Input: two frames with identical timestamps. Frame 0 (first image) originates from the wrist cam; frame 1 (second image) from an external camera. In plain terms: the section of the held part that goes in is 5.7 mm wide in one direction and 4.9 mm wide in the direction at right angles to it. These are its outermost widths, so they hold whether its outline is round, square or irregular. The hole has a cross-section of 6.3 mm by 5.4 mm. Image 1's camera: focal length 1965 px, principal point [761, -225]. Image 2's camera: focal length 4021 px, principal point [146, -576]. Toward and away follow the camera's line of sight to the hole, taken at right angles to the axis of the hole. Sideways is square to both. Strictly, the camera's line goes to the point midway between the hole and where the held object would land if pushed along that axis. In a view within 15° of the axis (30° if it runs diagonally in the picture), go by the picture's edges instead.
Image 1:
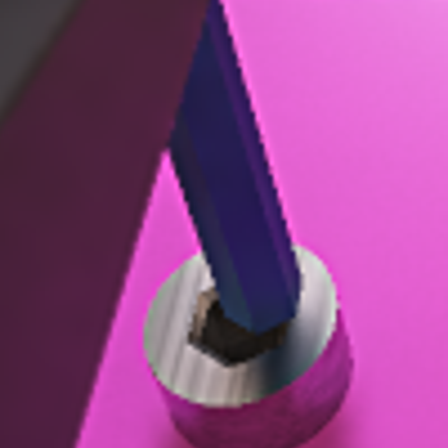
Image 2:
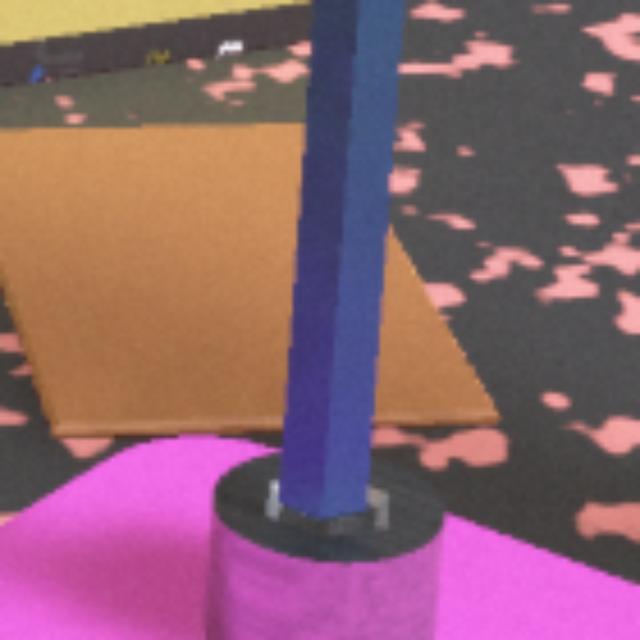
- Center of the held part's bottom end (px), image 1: [265, 300]
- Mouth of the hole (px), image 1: [240, 318]
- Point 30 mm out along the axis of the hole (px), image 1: [148, 46]
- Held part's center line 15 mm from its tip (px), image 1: [224, 173]
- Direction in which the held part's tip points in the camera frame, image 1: [0.00, 0.73, 0.69]
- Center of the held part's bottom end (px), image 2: [322, 499]
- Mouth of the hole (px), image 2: [328, 504]
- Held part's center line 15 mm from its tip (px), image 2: [340, 249]
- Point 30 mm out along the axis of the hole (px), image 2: [365, 2]
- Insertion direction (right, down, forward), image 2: [-0.06, 0.97, 0.22]
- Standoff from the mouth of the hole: 1.3 mm
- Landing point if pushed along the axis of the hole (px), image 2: [321, 520]
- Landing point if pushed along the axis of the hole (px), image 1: [268, 310]
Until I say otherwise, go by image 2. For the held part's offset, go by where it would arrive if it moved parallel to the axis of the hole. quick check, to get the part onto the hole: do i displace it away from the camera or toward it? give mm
away from the camera, 1.9 mm
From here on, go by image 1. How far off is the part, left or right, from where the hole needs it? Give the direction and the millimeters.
1.9 mm right
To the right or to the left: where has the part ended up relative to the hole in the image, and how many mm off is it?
To the right, 1.9 mm
